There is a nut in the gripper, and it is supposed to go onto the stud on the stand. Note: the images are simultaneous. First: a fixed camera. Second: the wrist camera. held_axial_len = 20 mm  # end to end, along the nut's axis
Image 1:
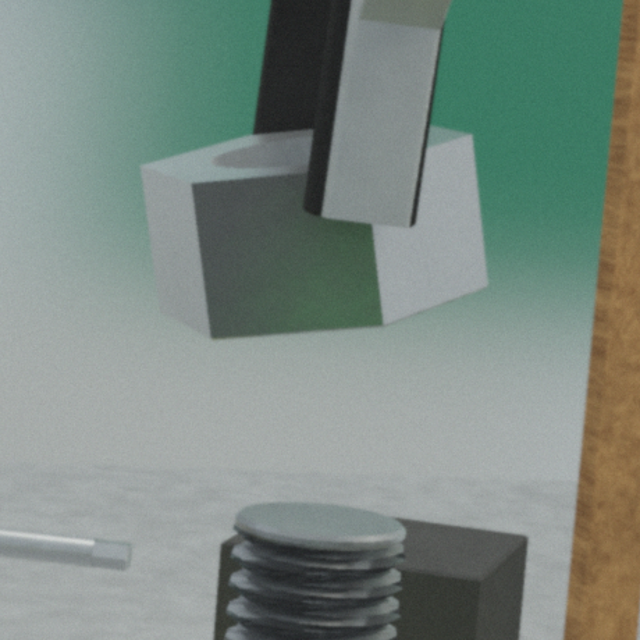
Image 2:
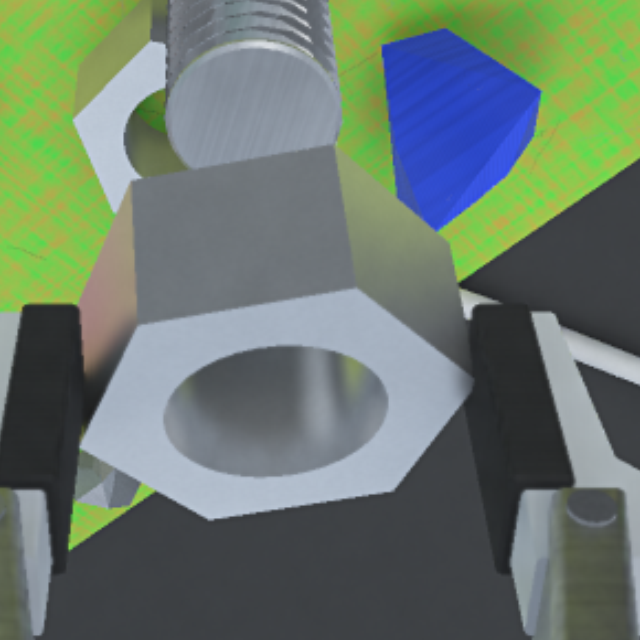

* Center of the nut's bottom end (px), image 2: (260, 273)
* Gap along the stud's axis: 29.3 mm
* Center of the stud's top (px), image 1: (320, 518)
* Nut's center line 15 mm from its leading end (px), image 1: (308, 190)
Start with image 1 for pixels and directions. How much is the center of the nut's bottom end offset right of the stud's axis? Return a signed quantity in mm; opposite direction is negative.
-2.3
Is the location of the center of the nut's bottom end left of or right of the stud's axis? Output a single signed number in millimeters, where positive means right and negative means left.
-2.3
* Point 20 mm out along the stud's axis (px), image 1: (332, 371)
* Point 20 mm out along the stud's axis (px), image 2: (258, 211)
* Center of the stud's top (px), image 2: (253, 122)
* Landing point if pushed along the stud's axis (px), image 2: (252, 137)
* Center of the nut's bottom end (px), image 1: (321, 301)
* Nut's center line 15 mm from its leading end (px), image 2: (271, 375)
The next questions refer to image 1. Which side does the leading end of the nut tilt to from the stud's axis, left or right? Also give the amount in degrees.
11 degrees right
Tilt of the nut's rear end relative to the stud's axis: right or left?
Left
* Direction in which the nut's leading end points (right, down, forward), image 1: [0.13, 0.97, 0.19]
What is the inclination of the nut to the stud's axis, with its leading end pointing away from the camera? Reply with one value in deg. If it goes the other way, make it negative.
5
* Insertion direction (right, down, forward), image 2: [-0.02, -0.66, 0.75]
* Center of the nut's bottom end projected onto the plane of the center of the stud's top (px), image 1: (303, 517)
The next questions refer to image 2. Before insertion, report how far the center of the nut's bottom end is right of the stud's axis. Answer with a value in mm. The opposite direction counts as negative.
-0.3
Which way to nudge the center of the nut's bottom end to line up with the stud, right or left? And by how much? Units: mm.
0.3 mm right
